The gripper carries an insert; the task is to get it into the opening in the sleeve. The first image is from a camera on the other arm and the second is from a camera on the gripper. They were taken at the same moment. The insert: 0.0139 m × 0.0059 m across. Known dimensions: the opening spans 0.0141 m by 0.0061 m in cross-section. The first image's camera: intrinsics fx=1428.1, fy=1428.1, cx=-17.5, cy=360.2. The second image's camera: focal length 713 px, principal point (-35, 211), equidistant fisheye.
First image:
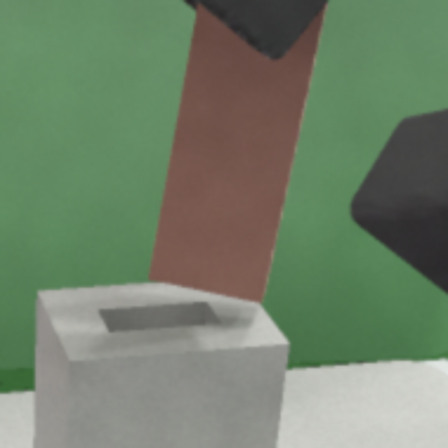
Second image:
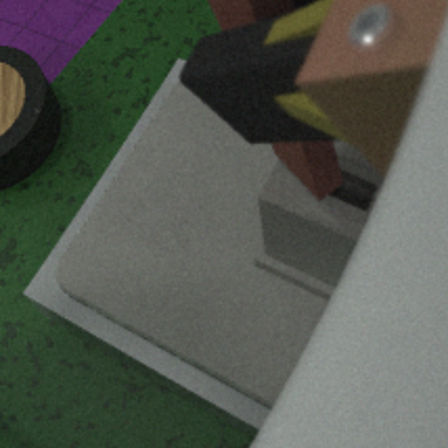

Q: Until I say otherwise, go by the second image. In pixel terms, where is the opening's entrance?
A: (339, 184)
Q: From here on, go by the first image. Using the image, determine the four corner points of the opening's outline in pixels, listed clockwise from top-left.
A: (97, 309), (206, 301), (222, 323), (109, 332)
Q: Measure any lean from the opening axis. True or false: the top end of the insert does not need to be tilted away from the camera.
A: True
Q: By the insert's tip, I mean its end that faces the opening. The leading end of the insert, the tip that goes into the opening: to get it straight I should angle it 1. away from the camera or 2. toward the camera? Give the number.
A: 1
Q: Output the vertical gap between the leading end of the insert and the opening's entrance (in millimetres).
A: 3.4 mm
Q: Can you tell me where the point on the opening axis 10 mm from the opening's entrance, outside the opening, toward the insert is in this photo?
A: (164, 241)
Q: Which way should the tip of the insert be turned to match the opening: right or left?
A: Right
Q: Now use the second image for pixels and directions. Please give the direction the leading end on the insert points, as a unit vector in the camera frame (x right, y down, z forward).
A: [0.55, 0.44, 0.71]
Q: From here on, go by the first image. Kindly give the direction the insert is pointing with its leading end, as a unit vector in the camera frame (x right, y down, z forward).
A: [-0.12, 0.91, 0.40]
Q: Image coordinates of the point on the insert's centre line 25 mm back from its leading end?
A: (247, 83)
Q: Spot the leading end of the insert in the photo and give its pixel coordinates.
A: (207, 284)
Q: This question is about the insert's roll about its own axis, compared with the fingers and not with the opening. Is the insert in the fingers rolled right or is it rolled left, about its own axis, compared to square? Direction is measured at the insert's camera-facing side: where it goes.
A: left
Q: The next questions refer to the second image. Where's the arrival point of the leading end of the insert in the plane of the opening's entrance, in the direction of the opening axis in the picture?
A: (308, 176)
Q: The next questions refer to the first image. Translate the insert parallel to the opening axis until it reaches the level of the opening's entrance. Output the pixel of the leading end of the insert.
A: (205, 308)
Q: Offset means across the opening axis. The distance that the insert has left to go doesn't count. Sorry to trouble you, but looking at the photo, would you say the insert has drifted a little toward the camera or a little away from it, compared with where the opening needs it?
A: away
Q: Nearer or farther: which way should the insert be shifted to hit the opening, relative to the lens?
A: Nearer
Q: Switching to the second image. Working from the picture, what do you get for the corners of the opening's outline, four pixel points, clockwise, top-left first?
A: (313, 158), (378, 185), (366, 211), (300, 183)
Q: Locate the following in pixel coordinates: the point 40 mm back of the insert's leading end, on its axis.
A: (259, 30)
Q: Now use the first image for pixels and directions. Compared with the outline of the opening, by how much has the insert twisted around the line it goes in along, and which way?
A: Clockwise, 26°.
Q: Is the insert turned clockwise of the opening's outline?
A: Yes.
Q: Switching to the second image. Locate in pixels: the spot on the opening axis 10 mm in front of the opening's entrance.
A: (341, 156)
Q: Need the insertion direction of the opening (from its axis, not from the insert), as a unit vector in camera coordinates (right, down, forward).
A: [0.42, 0.45, 0.79]
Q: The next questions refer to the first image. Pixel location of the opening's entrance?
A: (159, 316)
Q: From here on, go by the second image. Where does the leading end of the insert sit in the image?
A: (308, 167)
